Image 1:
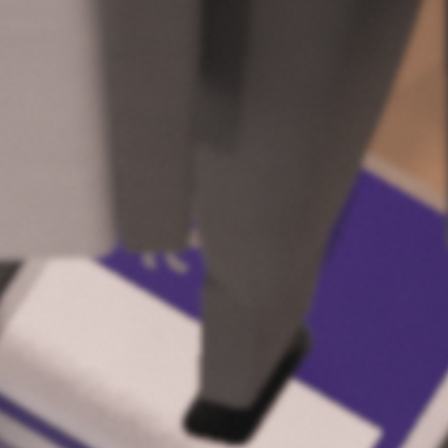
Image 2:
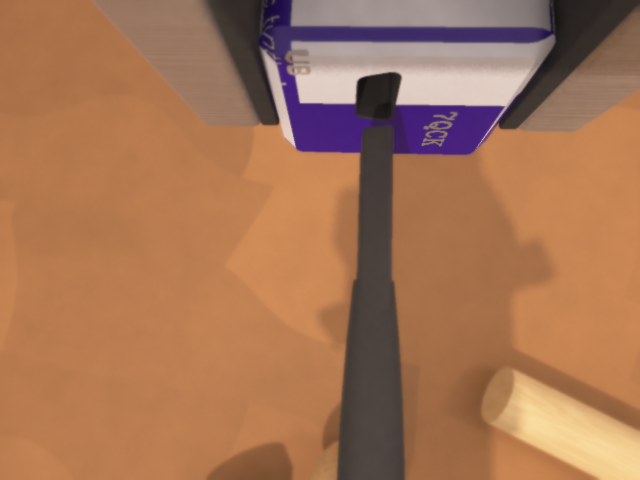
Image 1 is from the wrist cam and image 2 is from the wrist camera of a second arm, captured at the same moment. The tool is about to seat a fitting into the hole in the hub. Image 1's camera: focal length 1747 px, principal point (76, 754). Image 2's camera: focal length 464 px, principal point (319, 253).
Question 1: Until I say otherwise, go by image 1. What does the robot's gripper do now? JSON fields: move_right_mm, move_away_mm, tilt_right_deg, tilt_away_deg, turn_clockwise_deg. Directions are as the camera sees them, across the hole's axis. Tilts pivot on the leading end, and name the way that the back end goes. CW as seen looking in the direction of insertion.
{"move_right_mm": -0.1, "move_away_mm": -0.2, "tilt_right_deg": 0, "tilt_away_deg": 0, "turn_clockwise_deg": 0}
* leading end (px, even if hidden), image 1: (257, 346)
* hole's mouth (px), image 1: (250, 376)
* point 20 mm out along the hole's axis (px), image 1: (270, 247)
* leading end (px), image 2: (375, 142)
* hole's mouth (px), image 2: (376, 98)
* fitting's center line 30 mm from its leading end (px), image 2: (369, 440)
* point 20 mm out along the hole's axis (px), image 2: (372, 282)
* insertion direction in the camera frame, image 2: [0.04, -0.98, 0.19]
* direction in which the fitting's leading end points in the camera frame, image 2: [0.04, -0.98, 0.19]
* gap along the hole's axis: 4.9 mm
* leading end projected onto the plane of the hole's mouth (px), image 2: (375, 100)
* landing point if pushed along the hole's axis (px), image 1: (253, 373)
